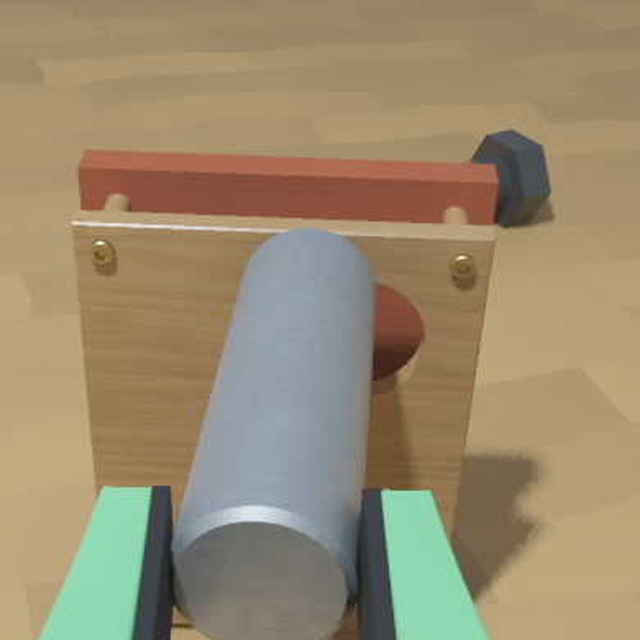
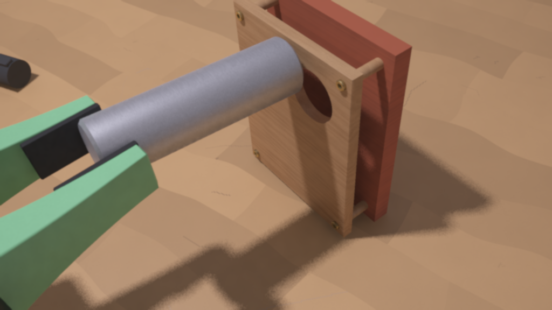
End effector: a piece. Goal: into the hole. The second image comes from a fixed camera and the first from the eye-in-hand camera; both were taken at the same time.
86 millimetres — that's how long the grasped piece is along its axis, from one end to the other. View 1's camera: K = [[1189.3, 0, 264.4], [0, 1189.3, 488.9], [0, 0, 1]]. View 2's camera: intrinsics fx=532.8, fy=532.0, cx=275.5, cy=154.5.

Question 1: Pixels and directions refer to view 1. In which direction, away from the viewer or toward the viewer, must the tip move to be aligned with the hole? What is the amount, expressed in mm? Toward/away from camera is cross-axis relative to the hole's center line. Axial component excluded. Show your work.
View 1: tip at (309, 288), hole at (357, 341)
View 2: tip at (287, 64), hole at (311, 96)
Let g be the gap along the axis, d the offset away from view 1's camera, and s the offset to the right in view 1
s ≈ -9.4 mm
In view 1 it looks -10.1 mm out along the axis: 0.51 g + 0.86 d + 0.03 s = -10.1
In view 2 it looks 2.2 mm out along the axis: 0.87 g + 0.36 d - 0.34 s = 2.2
Solving: g = 4.7 mm, d = -14.2 mm
Final answer: 14.2 mm away
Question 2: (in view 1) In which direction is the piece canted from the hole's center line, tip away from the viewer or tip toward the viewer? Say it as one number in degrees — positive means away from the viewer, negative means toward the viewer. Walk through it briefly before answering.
If it were straight, the piece would be seen about 28° from end-on
It's seen about 27° from end-on
Its back end leans 28 - 27 = 1° toward the viewer, so its tip points away from the viewer
Final answer: 1
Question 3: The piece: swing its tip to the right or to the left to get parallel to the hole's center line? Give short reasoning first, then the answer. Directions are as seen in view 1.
Tip at (309, 288)
50 mm back along its center line: (285, 436)
If it were straight, that would be at (300, 444)
The difference has a component of 15.9 px to the left
At about 6.56 px/mm, that's 15.9 / 6.56 = 2.4 mm
Its back end leans asin(2.4 / 50) = 3° that way, so its tip points to the right
Final answer: Left
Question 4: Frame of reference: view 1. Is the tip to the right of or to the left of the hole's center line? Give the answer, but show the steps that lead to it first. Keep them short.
Tip at (309, 288), hole at (357, 341)
Gap along the axis ≈ 4.6 mm
Pushed straight in, it lands at (310, 276)
Its miss has a component of 49.1 px to the left
Scale that way ≈ 5.21 px/mm
Offset = 49.1 / 5.21 = 9.4 mm
Final answer: Left
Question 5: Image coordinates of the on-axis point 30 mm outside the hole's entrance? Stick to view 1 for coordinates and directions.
(358, 429)
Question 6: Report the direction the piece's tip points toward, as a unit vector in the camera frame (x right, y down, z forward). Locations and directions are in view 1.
[0.10, -0.59, 0.80]
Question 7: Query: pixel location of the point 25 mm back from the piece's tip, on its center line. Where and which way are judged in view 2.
(236, 87)
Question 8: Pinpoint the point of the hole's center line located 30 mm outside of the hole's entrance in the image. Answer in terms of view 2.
(255, 128)
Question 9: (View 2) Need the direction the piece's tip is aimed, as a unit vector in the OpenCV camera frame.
[0.82, -0.43, 0.38]
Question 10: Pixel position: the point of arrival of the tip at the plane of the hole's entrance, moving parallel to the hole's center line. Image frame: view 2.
(295, 59)
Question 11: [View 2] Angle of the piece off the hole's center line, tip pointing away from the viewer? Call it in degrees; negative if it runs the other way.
-1
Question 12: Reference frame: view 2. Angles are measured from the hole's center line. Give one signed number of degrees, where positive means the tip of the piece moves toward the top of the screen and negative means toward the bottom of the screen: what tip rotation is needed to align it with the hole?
3
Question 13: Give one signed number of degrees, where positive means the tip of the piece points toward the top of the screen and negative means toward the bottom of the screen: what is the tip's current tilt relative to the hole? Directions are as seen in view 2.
-3
